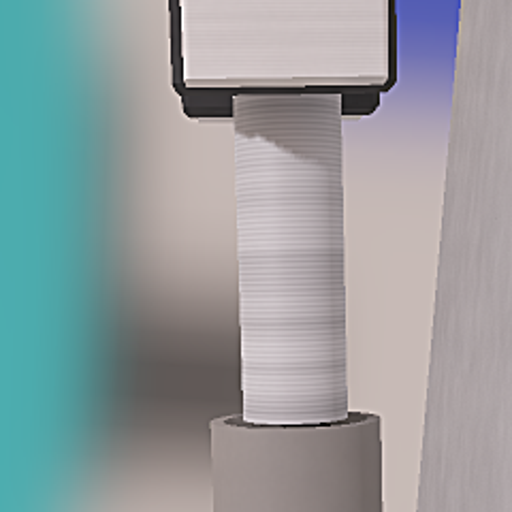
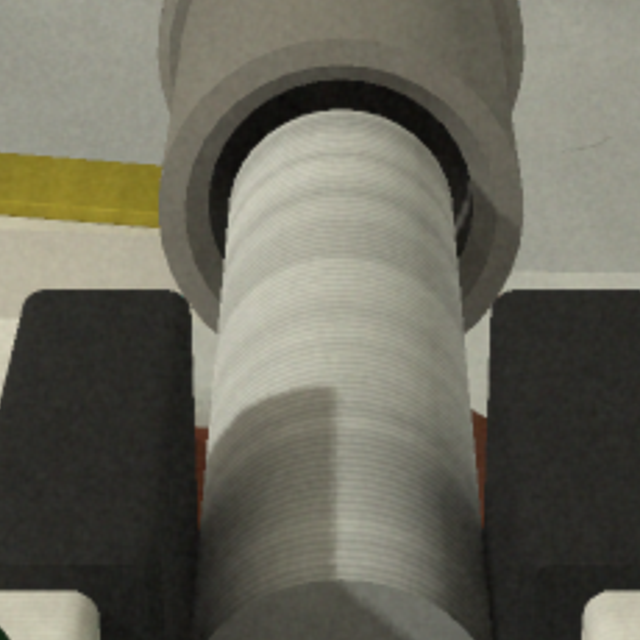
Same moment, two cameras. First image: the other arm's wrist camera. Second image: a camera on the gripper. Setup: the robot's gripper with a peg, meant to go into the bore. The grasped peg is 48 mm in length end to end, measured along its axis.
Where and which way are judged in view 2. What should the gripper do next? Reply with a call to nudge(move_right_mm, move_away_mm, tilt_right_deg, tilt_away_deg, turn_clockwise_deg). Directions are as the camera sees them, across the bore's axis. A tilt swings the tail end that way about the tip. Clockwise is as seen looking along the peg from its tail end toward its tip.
nudge(0.0, 0.0, 0, 0, 0)
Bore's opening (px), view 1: (295,419)
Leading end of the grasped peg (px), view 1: (295,418)
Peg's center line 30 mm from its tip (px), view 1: (288,151)
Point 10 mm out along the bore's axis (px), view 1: (293,332)
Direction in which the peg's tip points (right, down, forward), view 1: [0.02, 0.99, 0.14]
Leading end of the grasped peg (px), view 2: (340,216)
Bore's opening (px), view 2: (340,215)
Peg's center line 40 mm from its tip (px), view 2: (340,603)
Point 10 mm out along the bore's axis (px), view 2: (340,293)
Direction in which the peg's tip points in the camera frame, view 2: [0.00, -0.53, 0.84]
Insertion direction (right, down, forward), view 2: [0.00, -0.53, 0.84]
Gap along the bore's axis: 0 mm
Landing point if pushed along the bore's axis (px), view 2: (340,215)
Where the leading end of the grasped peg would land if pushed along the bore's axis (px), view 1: (295,419)
